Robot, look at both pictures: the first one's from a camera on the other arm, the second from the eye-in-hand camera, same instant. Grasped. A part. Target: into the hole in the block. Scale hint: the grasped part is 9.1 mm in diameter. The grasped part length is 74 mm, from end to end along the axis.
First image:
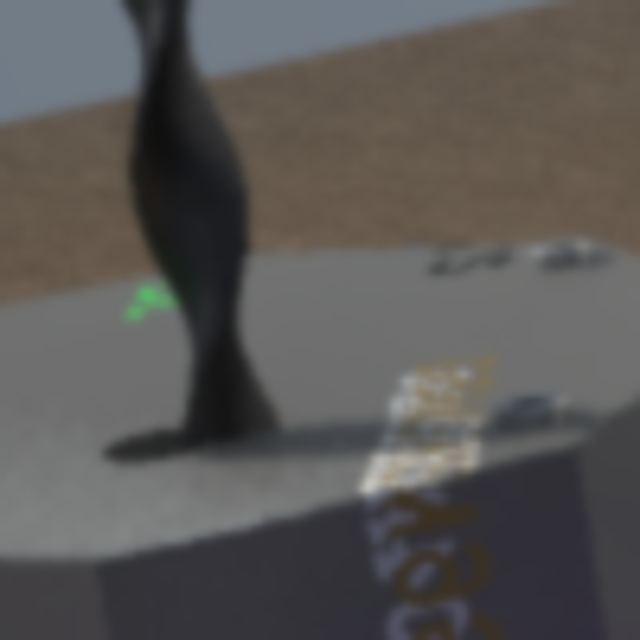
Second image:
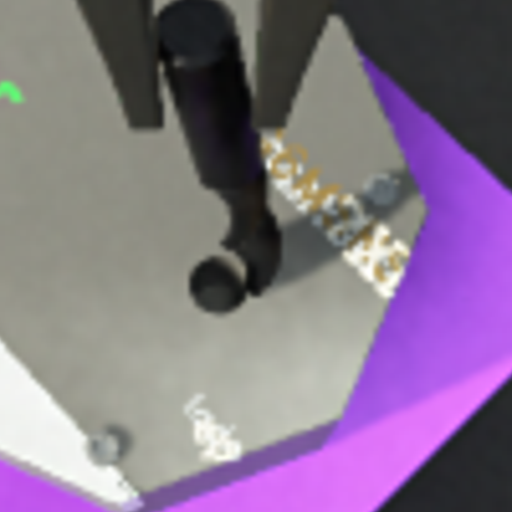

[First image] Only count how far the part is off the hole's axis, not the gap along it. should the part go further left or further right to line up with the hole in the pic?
further left
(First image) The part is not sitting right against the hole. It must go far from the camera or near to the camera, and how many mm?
Far from the camera, by 3.8 mm.
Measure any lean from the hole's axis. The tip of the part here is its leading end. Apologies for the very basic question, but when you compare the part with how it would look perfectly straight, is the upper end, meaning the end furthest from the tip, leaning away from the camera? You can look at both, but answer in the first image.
Yes
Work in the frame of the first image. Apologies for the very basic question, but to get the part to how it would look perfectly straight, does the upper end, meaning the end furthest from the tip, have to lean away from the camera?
No
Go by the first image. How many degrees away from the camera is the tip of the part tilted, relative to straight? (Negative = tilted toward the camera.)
-9.1°
